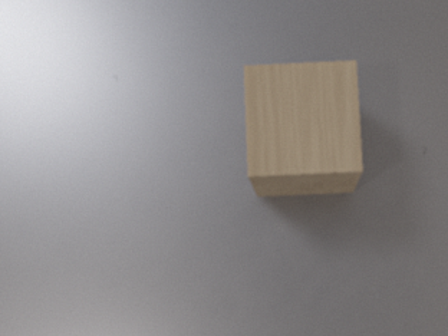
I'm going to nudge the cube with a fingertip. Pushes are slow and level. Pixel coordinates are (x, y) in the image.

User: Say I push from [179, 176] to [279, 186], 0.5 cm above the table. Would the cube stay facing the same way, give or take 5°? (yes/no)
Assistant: no
